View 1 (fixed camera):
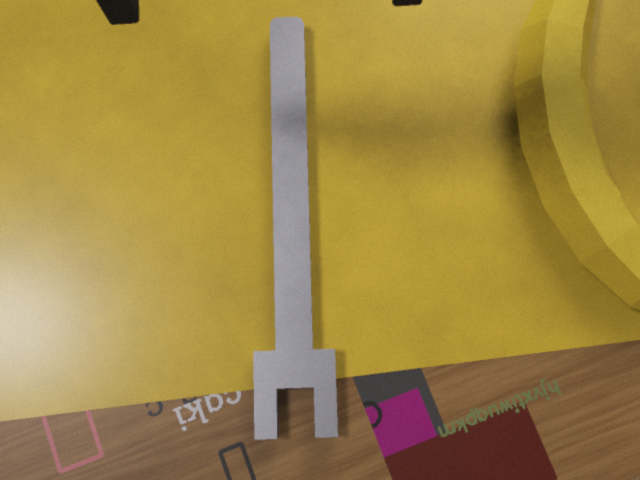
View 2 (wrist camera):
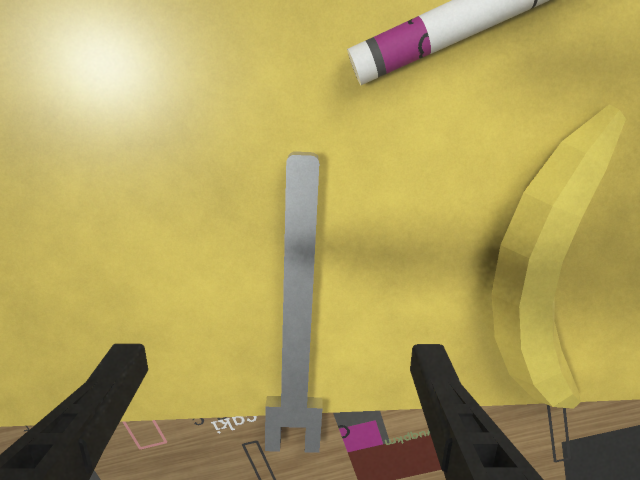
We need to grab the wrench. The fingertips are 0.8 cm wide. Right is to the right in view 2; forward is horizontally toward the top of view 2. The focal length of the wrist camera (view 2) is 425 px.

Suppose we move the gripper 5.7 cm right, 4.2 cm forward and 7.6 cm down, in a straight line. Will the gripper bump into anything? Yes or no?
No

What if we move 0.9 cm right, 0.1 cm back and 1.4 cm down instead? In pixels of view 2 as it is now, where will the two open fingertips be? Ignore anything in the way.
[190, 333] and [427, 334]

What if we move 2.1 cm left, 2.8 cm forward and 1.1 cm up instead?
[30, 294] and [345, 295]
